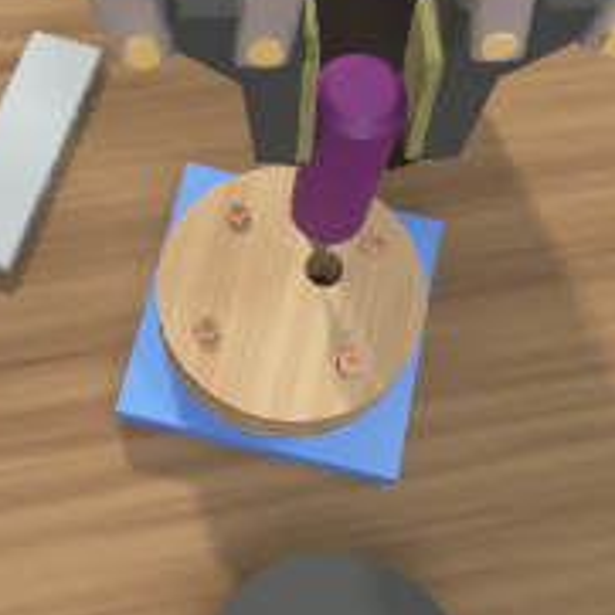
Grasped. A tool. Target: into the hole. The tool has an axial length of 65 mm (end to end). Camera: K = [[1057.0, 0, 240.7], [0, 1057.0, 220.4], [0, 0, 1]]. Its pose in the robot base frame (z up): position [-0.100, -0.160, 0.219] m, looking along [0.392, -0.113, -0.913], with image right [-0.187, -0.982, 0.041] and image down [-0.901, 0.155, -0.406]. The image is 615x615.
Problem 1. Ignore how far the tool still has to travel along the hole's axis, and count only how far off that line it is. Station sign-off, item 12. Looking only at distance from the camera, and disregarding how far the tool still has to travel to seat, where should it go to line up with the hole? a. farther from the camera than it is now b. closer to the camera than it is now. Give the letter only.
b

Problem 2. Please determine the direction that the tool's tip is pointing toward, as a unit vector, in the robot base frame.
[0.02, -0.01, -1.00]

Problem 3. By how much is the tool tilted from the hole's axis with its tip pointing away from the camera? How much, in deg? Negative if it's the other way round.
1

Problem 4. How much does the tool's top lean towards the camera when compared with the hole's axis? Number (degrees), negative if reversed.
1
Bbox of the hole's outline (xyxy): [304, 250, 344, 287]
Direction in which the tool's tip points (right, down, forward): [-0.04, 0.39, 0.92]

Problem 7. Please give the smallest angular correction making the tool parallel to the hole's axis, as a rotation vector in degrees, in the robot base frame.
[0, 1, 0]
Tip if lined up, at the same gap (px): [326, 261]

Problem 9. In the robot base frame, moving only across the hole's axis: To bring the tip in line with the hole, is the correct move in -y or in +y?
-y

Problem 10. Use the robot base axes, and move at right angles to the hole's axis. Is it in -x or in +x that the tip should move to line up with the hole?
-x
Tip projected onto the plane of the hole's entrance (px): [313, 259]

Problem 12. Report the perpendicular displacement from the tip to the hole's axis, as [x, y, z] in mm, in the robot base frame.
[-2.3, -1.7, 0.0]
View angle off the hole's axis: 22 deg
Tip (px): [315, 252]

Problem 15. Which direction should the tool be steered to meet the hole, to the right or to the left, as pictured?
It should be steered to the right.

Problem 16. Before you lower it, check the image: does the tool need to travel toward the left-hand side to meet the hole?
No
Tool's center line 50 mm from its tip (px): [349, 136]
